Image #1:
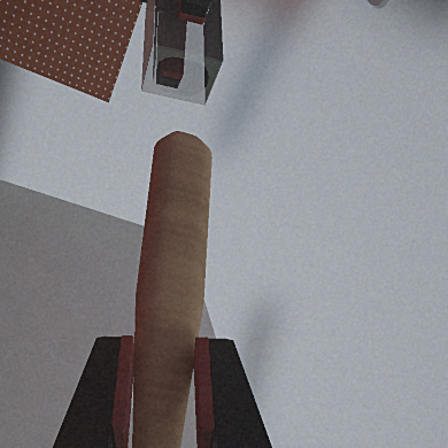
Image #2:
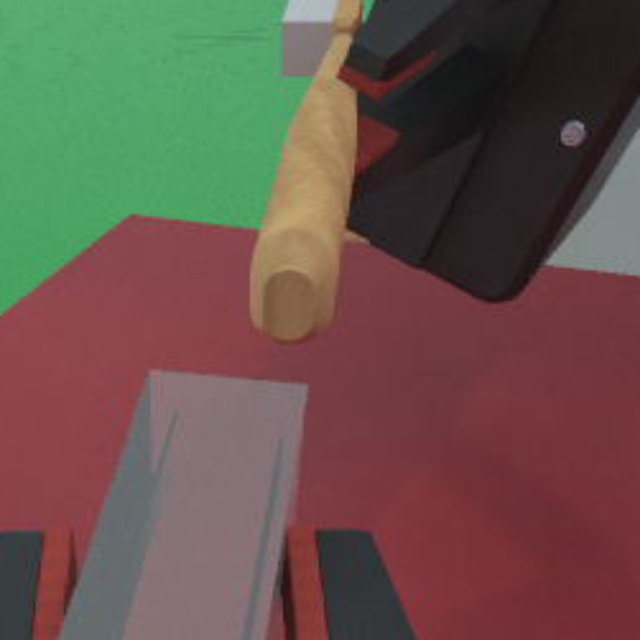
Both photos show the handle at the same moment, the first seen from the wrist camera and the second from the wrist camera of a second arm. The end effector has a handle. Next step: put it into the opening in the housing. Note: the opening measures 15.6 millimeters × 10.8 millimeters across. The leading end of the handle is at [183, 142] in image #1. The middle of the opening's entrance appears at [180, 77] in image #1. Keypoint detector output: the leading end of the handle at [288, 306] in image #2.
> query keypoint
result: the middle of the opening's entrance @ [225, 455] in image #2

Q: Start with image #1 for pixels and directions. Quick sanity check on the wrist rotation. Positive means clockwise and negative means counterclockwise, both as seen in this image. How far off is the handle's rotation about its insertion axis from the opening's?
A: 2°
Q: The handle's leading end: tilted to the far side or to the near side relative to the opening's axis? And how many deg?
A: Far side, 1°
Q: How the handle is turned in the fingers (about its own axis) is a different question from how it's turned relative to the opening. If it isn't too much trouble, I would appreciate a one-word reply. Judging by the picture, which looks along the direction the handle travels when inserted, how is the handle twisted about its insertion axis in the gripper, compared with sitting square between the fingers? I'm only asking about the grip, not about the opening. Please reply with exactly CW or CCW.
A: CW
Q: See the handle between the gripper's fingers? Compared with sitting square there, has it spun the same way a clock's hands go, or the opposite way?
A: It has spun the same way as a clock's hands, by 17°.
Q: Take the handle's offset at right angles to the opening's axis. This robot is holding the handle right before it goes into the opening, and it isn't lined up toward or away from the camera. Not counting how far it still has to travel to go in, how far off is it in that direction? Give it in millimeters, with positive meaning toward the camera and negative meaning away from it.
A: +2.9 mm
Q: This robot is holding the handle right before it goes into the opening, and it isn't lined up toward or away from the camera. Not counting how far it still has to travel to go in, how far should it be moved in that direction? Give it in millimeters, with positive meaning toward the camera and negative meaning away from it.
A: -2.9 mm
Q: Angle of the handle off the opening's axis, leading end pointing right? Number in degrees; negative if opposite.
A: 4
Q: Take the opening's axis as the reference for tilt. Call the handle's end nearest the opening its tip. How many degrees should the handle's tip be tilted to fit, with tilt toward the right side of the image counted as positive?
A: -4°
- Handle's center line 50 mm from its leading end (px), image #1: [167, 322]
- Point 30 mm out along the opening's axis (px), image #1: [180, 160]
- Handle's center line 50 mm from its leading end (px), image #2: [324, 139]
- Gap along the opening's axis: 26.9 mm
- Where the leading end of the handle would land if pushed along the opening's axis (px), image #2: [256, 459]
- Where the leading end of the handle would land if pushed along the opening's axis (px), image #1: [184, 67]
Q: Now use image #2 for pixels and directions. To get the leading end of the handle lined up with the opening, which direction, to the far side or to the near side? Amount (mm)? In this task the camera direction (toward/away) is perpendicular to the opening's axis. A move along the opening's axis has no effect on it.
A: Far side, 0.4 mm
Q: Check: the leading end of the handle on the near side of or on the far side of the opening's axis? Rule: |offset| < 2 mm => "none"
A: none
